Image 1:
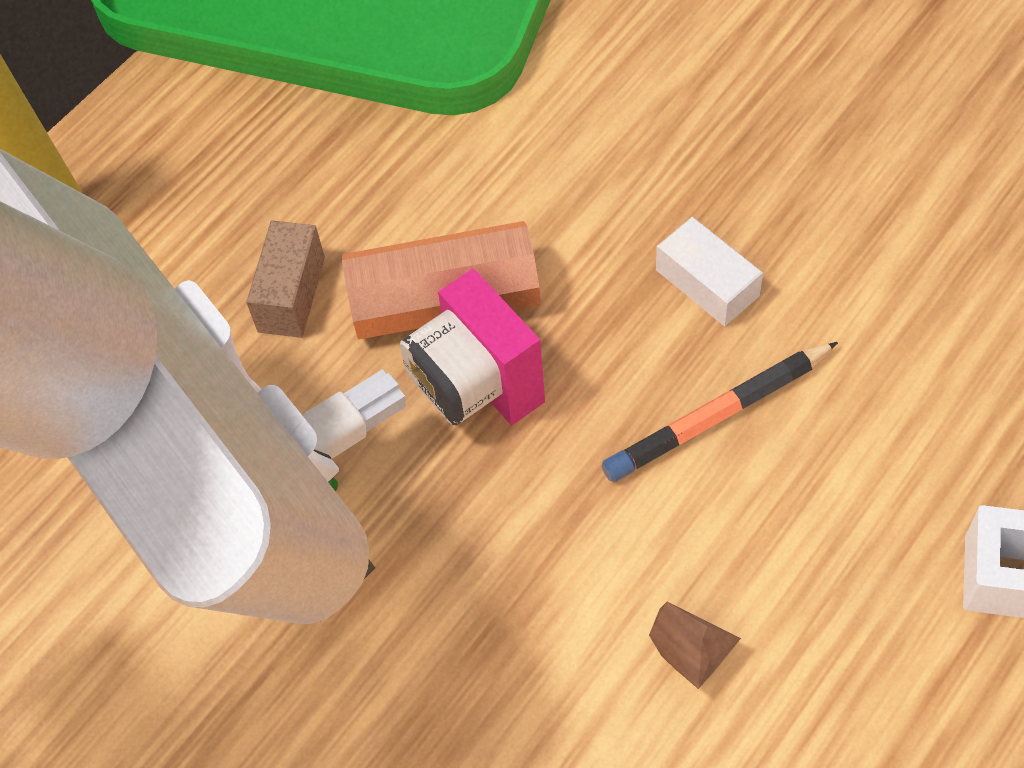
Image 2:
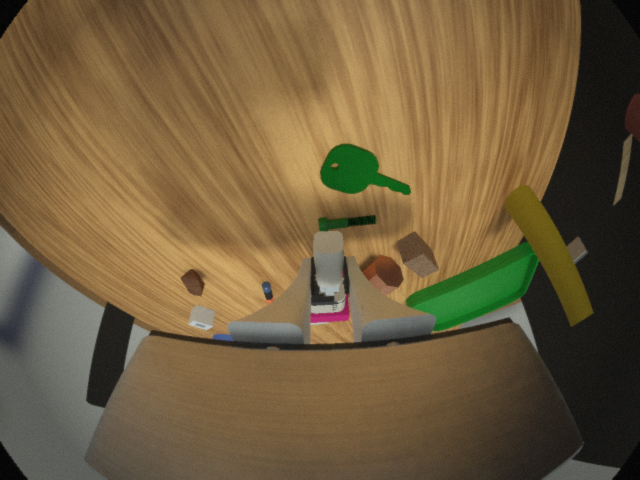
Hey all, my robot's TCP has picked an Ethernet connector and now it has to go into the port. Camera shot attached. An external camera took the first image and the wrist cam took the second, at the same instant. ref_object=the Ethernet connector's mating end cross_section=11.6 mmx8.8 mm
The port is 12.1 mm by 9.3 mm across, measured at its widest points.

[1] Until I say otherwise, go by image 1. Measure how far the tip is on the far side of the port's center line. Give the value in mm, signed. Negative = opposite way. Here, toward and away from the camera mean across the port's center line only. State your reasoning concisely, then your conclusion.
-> Image 1: tip at (394, 387), port at (422, 378)
Image 2: tip at (329, 287), port at (328, 287)
Let g be the gap along the axis, d the offset away from image 1's camera, and s the offset downward in image 1
s ≈ -2.5 mm
In image 1 it looks 8.3 mm out along the axis: 0.98 g + 0.22 d = 8.3
In image 2 it looks 0.2 mm out along the axis: 0.45 g + 0.8 d + 0.39 s = 0.2
Solving: g = 9.3 mm, d = -3.8 mm
So: -3.8
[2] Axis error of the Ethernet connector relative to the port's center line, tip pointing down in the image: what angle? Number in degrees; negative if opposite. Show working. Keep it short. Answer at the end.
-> Tip at (394, 387)
20 mm back along its center line: (339, 422)
If it were straight, that would be at (340, 424)
The difference has a component of 2.5 px up in the image
At about 3.37 px/mm, that's 2.5 / 3.37 = 0.7 mm
Its rear end leans asin(0.7 / 20) = 2° that way, so its tip points down in the image
So: 2
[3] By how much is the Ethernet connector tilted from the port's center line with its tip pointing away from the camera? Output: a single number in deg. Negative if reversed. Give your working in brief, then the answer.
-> If it were straight, the Ethernet connector would be seen about 78° from end-on
It's seen about 74° from end-on
Its rear end leans 78 - 74 = 4° closer to the camera, so its tip points farther from the camera
So: 4
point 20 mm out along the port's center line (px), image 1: (368, 415)
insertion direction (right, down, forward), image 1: [0.79, -0.55, 0.26]
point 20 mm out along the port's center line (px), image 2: (328, 273)
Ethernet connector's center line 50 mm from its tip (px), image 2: (328, 245)
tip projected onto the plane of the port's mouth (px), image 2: (329, 293)
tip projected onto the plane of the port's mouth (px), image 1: (419, 370)
